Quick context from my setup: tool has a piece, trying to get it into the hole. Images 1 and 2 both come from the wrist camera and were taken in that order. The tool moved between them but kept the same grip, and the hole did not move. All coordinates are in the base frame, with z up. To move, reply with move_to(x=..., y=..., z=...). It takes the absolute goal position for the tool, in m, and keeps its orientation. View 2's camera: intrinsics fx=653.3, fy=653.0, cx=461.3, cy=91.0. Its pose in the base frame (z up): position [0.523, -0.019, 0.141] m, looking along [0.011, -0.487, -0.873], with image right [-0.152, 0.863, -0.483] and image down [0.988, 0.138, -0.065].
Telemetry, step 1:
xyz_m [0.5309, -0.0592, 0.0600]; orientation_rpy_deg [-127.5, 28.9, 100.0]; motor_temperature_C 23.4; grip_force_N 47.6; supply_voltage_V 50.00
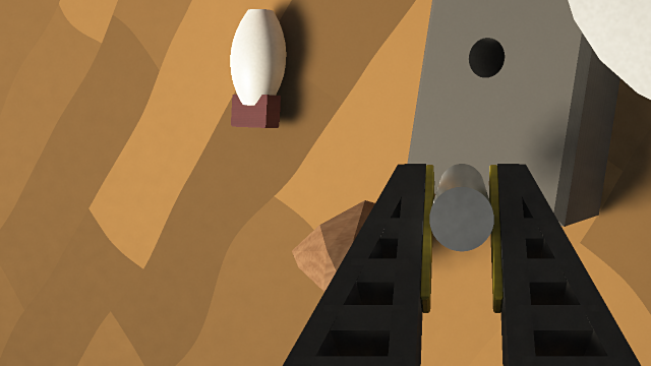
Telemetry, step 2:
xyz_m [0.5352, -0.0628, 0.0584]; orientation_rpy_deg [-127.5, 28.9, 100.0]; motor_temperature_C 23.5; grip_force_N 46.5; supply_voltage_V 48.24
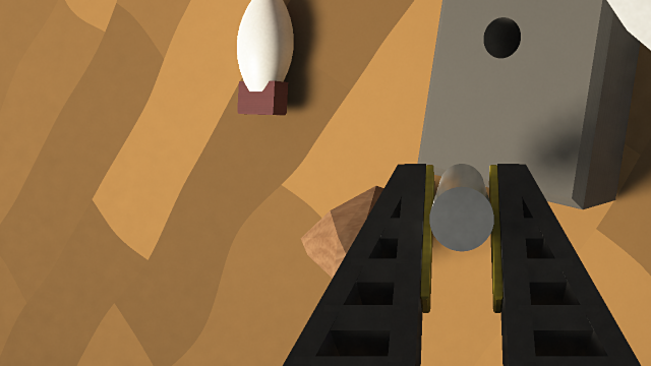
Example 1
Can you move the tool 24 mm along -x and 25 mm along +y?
move_to(x=0.5112, y=-0.0378, z=0.0584)

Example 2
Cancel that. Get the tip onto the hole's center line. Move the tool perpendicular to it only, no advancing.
move_to(x=0.5068, y=-0.0663, z=0.0584)

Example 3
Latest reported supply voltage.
48.24 V
